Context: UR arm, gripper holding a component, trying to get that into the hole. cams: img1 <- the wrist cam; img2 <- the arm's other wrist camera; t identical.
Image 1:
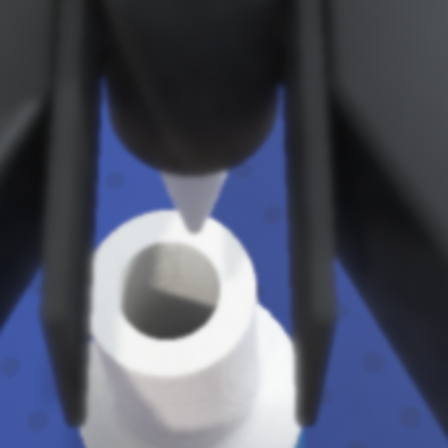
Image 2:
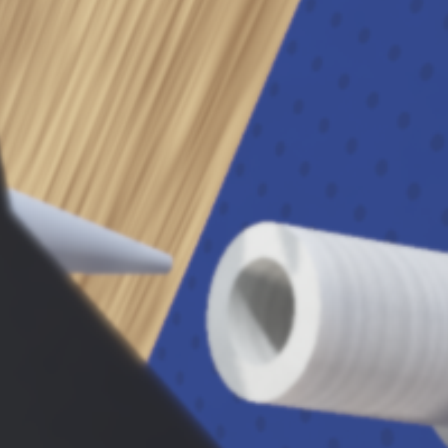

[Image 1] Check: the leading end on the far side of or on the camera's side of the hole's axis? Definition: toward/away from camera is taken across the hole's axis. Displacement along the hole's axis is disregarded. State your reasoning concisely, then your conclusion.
Image 1: leading end at (194, 226), hole at (169, 289)
Image 2: leading end at (166, 264), hole at (259, 310)
Let g be the gap along the axis, d the offset away from image 1's camera, and s the offset to the right in image 1
s ≈ 3.3 mm
In image 1 it looks 5.0 mm out along the axis: 0.39 g + 0.92 d - 0.03 s = 5.0
In image 2 it looks 8.1 mm out along the axis: 0.81 g + 0.39 d - 0.43 s = 8.1
Solving: g = 11.4 mm, d = 0.7 mm
So: Far side
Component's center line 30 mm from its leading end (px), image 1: (192, 47)
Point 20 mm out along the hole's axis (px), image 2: (64, 280)
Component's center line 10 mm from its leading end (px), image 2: (68, 244)
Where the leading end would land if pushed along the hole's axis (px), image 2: (276, 282)
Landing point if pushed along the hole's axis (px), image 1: (201, 276)
